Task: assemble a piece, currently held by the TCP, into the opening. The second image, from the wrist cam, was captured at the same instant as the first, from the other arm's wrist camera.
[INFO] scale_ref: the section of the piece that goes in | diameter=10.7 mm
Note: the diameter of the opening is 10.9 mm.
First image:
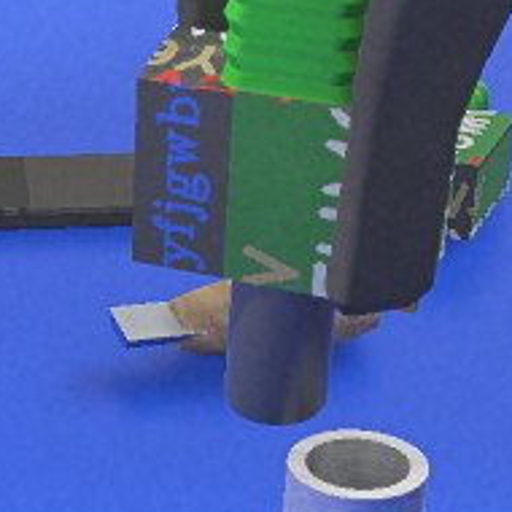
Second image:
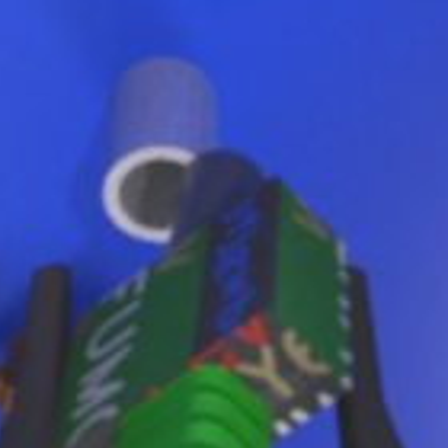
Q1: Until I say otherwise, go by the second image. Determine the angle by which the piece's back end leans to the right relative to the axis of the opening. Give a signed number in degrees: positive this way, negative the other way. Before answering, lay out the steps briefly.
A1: Tip at [223, 185]
30 mm back along its center line: [200, 368]
If it were straight, that would be at [230, 384]
The difference has a component of 29.9 px to the left
At about 10.01 px/mm, that's 29.9 / 10.01 = 3.0 mm
Its back end leans asin(3.0 / 30) = 6° that way, so its tip points to the right
Answer: -6
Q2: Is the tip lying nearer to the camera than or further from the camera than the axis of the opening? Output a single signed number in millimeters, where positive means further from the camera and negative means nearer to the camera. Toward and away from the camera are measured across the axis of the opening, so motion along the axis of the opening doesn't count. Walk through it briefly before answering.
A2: The second image: tip at [223, 185], opening at [161, 194]
The first image: tip at [275, 397], opening at [357, 463]
Let g be the gap along the axis, d the offset away from the second image's camera, and s the offset to the right in the second image
s ≈ 7.7 mm
In the second image it looks -1.1 mm out along the axis: 0.63 g + 0.78 d - 0.03 s = -1.1
In the first image it looks -9.1 mm across the axis (right is positive): 0.81 d - 0.59 s = -9.1
Solving: g = 5.6 mm, d = -5.6 mm
Answer: -5.6
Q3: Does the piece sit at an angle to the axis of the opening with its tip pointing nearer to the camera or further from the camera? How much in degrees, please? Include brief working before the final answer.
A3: If it were straight, the piece would be seen about 39° from end-on
It's seen about 35° from end-on
Its back end leans 39 - 35 = 4° nearer to the camera, so its tip points further from the camera
Answer: 4 deg further
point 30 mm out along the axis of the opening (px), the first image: [383, 197]
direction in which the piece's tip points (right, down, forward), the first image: [0.06, 0.77, 0.64]
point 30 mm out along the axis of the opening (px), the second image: [155, 385]
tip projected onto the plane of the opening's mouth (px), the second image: [222, 156]
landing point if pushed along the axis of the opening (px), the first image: [272, 443]
